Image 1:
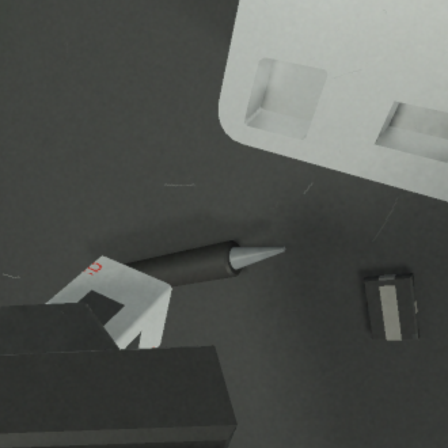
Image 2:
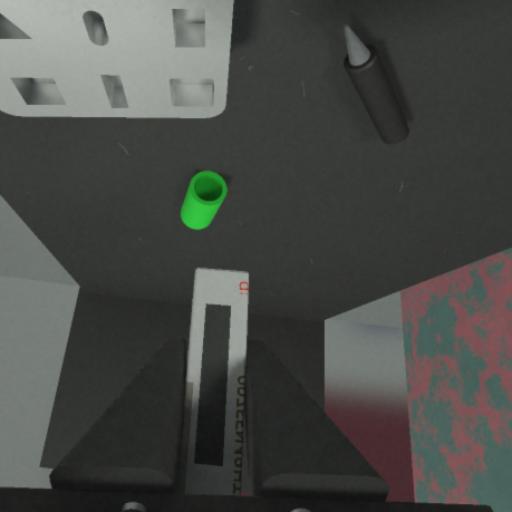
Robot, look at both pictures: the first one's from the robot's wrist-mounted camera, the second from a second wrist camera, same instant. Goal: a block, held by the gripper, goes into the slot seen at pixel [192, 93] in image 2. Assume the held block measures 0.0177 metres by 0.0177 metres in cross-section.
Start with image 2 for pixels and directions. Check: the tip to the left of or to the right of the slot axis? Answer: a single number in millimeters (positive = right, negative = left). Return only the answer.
13
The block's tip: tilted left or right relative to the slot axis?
right
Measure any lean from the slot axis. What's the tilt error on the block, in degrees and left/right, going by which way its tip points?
3.3° right
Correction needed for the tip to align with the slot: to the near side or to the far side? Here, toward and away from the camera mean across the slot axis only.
far side
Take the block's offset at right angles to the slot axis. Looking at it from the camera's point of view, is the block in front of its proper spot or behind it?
front
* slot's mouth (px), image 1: (282, 99)
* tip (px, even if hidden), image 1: (132, 300)
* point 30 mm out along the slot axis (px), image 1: (234, 146)
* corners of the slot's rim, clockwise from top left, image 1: (260, 56), (329, 70), (304, 141), (243, 124)
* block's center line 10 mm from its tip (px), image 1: (107, 324)
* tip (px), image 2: (221, 275)
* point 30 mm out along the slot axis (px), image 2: (189, 154)
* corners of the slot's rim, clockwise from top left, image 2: (168, 78), (214, 78), (213, 106), (172, 106)
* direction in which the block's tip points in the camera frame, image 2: [0.08, -0.92, 0.38]
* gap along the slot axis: 80 mm
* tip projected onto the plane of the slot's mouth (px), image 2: (221, 89)
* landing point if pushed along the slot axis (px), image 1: (278, 146)
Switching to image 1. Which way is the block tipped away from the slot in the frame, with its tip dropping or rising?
dropping
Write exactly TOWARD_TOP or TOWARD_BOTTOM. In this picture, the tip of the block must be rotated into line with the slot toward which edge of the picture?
TOWARD_TOP
